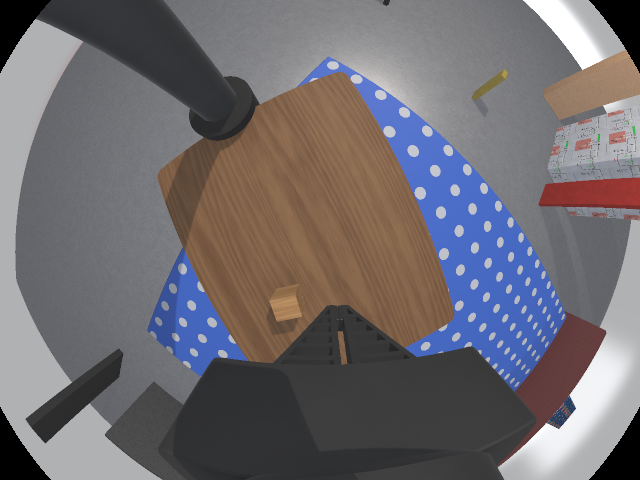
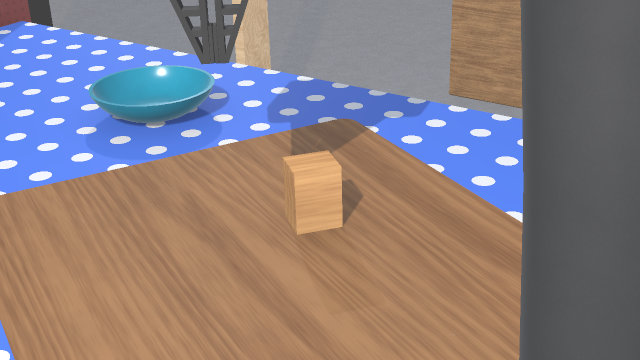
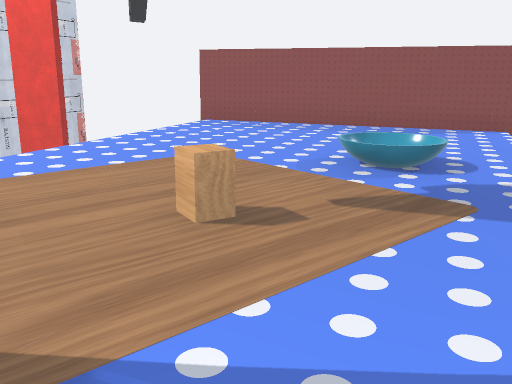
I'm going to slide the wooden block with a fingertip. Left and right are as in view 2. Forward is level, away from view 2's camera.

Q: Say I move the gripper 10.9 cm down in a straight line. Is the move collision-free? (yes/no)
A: yes
